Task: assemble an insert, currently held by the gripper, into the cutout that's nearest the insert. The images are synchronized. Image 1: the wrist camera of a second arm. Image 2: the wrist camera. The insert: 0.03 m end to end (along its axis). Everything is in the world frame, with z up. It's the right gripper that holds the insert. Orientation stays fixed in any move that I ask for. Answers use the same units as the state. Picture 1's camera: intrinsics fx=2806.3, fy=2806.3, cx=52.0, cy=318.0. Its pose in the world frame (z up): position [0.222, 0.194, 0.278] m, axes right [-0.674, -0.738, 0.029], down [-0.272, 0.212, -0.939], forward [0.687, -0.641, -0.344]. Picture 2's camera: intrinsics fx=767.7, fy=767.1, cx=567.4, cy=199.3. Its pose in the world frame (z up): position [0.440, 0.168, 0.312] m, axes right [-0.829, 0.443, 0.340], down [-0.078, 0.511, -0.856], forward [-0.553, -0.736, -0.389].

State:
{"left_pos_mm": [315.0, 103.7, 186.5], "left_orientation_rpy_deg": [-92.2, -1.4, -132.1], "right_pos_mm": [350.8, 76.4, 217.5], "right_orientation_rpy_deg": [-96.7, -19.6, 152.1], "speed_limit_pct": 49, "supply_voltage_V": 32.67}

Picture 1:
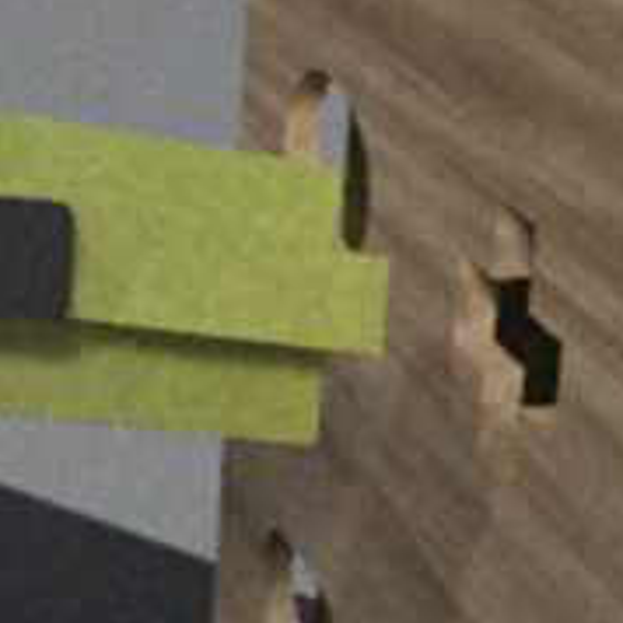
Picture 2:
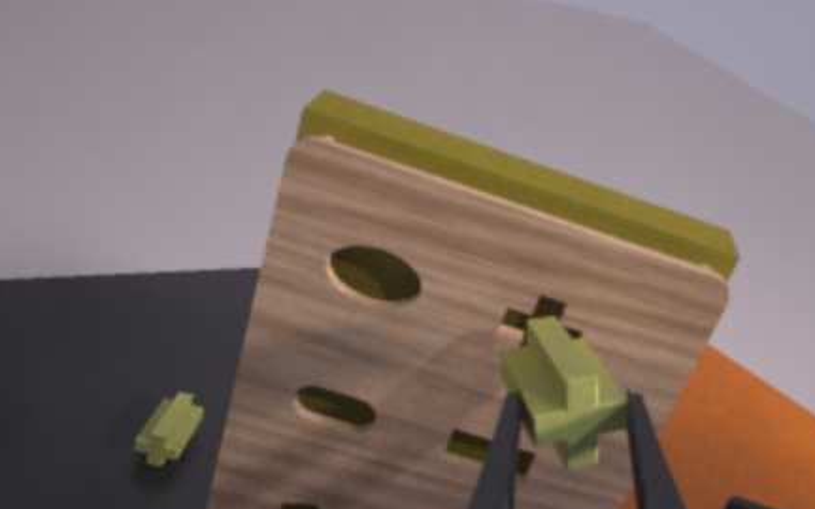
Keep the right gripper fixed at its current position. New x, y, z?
[350.8, 76.4, 217.5]
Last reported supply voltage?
32.67 V
